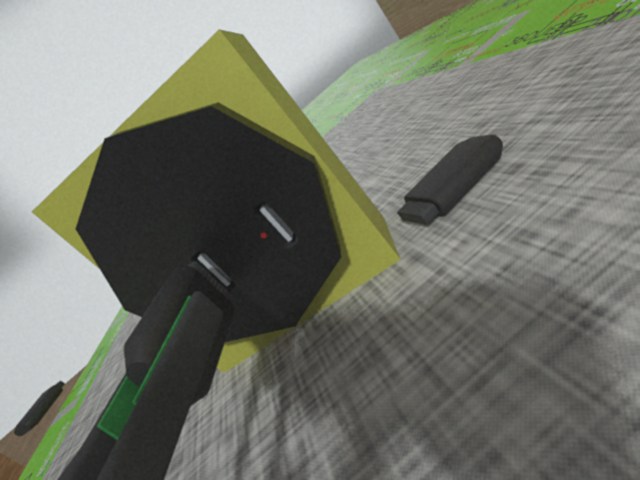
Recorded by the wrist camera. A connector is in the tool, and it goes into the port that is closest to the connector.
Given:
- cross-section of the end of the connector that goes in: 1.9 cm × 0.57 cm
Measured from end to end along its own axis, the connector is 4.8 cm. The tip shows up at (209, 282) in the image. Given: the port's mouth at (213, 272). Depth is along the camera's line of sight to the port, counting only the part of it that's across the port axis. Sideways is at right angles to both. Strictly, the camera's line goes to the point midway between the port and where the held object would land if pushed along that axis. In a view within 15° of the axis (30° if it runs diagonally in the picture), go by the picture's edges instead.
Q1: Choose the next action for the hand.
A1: It's lined up and straight, so guide it straight in.
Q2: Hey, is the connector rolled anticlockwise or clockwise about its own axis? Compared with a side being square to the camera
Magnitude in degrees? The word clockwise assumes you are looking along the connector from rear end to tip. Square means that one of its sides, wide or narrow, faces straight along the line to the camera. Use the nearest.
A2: clockwise, 24°
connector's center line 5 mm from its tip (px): (205, 290)
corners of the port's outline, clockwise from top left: (188, 258), (200, 249), (237, 285), (226, 293)
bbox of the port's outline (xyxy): [188, 249, 237, 293]
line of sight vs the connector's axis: 35°
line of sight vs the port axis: 34°
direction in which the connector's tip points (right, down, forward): [0.00, -0.44, 0.90]
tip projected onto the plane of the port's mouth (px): (213, 272)
